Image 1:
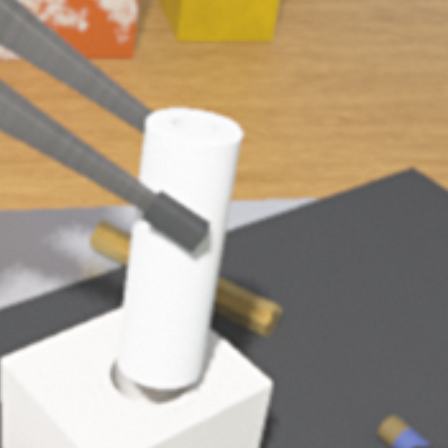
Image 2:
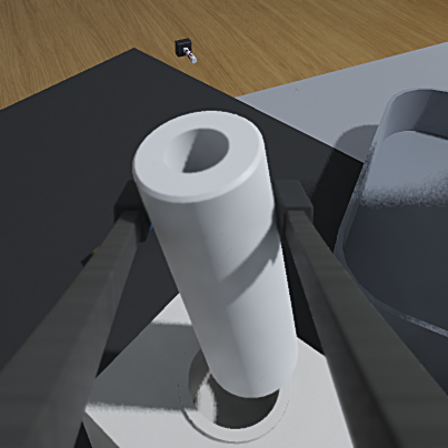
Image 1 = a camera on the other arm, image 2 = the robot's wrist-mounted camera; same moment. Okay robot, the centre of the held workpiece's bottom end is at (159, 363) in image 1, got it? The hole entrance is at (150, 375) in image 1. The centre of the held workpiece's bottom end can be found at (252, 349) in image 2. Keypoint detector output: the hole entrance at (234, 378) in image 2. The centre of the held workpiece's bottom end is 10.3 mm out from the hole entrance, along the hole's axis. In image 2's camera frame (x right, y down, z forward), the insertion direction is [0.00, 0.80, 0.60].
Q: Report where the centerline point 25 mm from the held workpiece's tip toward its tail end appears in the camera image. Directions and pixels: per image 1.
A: (170, 292)

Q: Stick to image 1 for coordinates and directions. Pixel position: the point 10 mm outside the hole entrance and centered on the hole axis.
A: (153, 351)

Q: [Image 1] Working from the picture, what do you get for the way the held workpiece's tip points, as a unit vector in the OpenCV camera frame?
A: [-0.13, 0.86, 0.49]

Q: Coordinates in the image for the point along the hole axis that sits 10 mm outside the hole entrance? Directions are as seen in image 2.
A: (234, 361)

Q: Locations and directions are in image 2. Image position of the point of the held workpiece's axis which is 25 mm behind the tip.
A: (238, 299)

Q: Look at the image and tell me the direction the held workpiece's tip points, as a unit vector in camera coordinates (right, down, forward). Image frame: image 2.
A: [0.19, 0.79, 0.59]

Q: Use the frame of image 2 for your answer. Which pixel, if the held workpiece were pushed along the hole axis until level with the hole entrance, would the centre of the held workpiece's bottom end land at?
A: (250, 367)

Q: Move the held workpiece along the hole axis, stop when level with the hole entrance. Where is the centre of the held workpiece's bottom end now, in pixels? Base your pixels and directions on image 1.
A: (156, 387)

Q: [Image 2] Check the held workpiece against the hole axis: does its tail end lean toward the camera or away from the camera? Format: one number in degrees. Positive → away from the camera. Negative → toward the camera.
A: -1

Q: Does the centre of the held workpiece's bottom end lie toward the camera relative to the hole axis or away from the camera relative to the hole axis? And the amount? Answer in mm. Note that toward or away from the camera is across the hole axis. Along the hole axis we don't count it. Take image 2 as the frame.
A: 3.8 mm away

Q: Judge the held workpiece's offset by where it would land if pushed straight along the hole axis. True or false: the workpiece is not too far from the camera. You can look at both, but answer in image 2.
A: False
